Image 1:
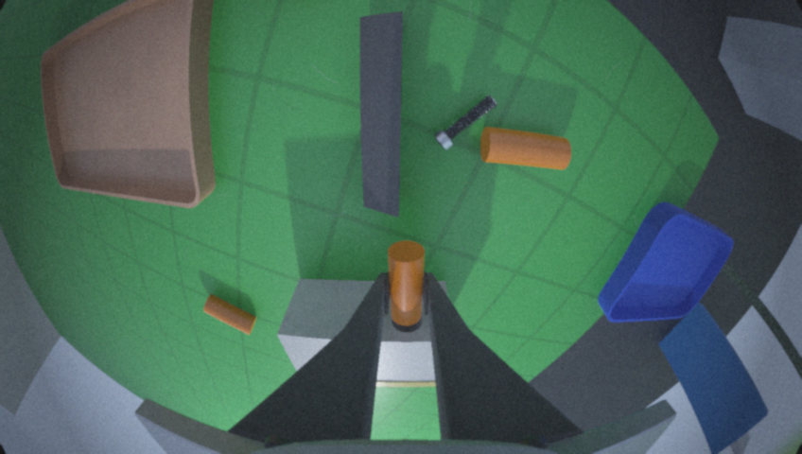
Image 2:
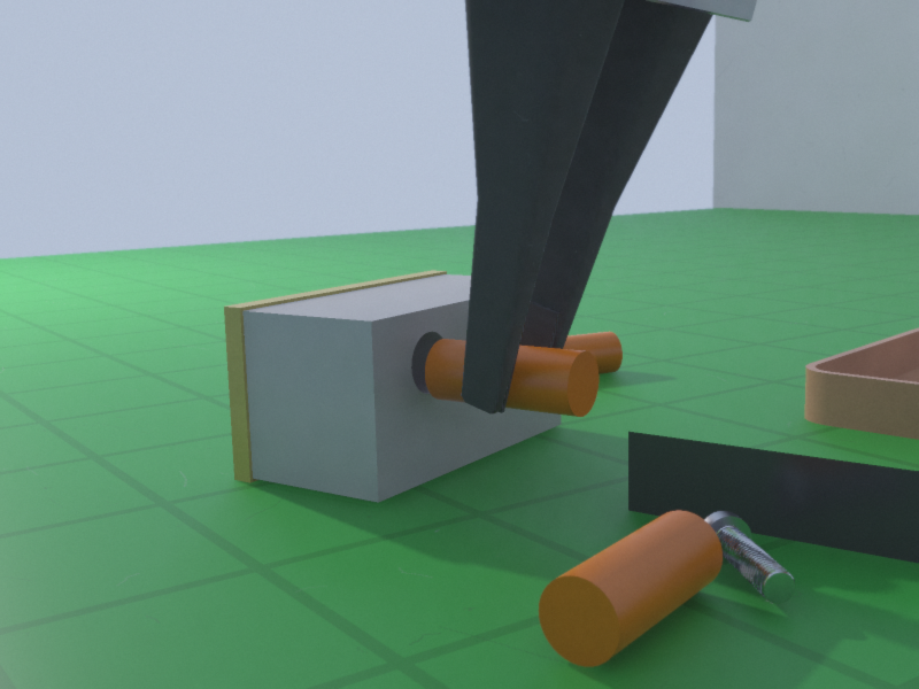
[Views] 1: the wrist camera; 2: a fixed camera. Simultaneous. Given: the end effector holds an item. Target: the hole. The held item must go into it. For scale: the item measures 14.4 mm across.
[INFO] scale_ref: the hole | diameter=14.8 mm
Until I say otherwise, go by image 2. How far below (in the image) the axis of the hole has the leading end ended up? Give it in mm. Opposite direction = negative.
1
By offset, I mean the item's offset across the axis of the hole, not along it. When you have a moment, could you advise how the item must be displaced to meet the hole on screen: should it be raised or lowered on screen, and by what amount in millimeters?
Raised, 1 mm
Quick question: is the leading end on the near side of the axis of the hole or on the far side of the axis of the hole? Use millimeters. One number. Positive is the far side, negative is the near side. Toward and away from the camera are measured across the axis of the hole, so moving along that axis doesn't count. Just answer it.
1
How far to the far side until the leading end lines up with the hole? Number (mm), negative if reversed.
-1
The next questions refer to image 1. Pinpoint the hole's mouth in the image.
(407, 320)
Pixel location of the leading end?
(406, 314)
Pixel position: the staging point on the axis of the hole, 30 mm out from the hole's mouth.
(407, 273)
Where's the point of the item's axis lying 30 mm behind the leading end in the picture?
(406, 265)
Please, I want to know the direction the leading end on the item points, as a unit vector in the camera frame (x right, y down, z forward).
[0.01, 0.85, 0.52]
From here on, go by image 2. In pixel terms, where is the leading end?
(442, 369)
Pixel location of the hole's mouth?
(430, 362)
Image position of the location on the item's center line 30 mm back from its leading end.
(553, 380)
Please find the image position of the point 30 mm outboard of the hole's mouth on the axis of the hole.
(540, 373)
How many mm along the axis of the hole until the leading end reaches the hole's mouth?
3 mm
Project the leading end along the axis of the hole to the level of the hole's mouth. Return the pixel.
(431, 368)
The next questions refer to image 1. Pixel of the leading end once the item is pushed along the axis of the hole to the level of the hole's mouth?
(406, 318)
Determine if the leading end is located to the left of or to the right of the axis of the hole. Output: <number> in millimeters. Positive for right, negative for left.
0
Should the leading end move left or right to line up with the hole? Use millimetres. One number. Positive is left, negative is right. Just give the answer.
0
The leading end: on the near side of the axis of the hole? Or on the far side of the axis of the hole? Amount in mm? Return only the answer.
far side, 1 mm
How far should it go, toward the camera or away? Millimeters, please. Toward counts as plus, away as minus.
+1 mm
